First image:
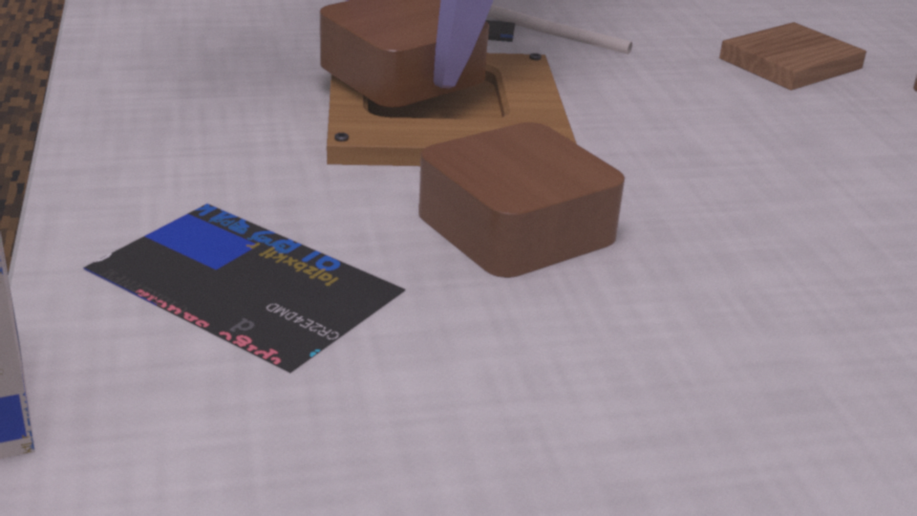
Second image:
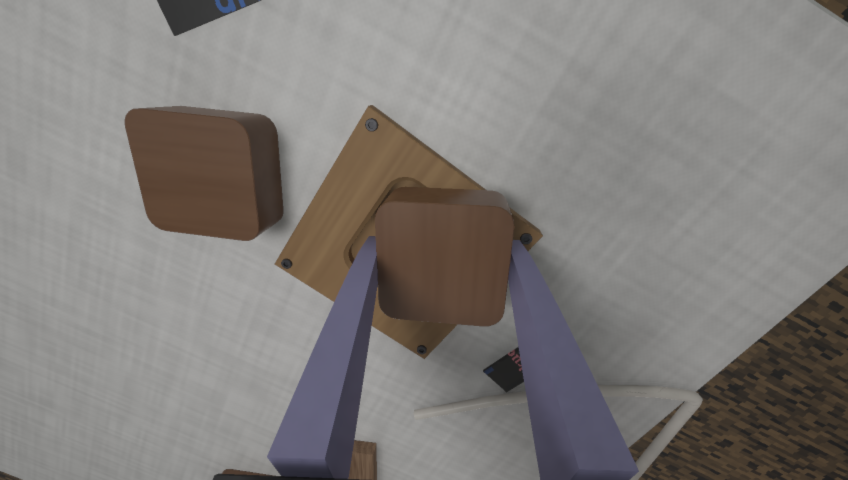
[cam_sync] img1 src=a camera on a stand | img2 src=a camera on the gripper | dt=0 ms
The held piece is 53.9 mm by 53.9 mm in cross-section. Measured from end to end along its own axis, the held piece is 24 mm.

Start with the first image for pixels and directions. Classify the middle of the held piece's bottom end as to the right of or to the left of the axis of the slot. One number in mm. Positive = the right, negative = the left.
-13.7

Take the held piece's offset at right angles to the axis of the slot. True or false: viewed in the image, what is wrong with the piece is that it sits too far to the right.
False

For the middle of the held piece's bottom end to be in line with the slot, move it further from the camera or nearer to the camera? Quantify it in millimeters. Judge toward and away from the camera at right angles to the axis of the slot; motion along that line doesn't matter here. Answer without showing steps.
7.4 mm nearer

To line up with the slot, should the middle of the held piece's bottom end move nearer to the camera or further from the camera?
Nearer

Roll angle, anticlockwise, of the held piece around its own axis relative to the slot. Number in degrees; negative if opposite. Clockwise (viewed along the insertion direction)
35

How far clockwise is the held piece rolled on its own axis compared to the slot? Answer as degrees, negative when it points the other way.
-35

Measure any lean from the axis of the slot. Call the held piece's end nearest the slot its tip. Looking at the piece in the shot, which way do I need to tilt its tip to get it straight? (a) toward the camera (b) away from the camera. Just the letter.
a
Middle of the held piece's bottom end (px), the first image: (402, 71)
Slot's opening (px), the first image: (434, 88)
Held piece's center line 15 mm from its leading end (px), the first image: (403, 37)
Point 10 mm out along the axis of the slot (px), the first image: (435, 65)
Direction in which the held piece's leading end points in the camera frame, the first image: [-0.06, 0.83, 0.55]
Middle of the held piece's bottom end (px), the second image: (445, 244)
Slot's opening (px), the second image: (416, 251)
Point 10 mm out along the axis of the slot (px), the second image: (413, 261)
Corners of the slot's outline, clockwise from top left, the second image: (401, 173), (497, 242), (429, 318), (341, 260)
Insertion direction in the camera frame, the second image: [0.10, -0.39, 0.91]
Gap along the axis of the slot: 3.8 mm
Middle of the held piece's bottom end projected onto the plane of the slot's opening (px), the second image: (445, 241)
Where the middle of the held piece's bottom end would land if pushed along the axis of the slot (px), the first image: (401, 80)

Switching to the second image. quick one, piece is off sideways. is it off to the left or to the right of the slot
to the right

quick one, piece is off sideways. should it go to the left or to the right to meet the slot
to the left
